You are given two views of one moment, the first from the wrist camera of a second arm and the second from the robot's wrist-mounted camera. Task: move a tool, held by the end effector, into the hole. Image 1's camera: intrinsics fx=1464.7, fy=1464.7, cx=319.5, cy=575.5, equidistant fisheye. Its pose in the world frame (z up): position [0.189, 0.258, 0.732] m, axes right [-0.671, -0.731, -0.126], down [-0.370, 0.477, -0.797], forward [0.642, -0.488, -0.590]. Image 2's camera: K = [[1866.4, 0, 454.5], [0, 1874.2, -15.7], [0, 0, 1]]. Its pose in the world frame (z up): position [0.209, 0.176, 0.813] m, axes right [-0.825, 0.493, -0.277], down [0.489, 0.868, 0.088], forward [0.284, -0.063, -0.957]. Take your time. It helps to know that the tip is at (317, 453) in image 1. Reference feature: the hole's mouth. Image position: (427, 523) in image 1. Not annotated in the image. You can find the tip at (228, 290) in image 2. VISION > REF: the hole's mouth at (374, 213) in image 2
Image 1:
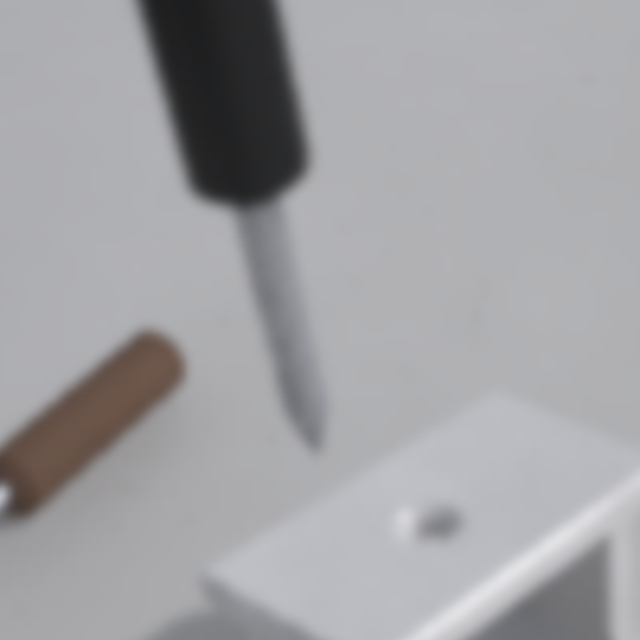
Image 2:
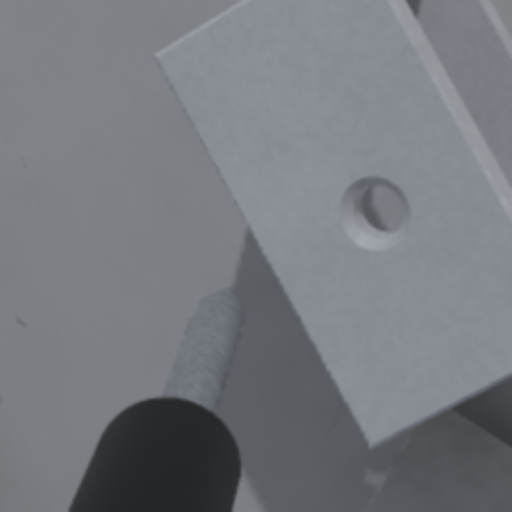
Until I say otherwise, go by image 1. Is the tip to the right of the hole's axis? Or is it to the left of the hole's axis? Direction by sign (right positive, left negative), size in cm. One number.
-1.0
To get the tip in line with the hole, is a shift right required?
yes
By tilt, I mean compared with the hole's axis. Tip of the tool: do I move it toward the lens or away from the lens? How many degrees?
Toward the lens, 17°
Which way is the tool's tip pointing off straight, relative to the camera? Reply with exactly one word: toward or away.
away
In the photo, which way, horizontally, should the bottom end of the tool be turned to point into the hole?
Left
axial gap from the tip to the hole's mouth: 0.2 cm
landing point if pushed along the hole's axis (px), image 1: (319, 468)
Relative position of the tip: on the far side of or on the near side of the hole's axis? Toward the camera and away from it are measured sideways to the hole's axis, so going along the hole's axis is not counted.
far side
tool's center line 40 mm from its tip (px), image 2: (162, 482)
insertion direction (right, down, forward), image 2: [0.28, -0.09, 0.96]
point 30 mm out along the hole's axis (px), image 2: (250, 294)
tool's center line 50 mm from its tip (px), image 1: (218, 43)
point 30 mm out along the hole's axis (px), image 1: (396, 236)
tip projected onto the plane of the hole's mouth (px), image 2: (235, 286)
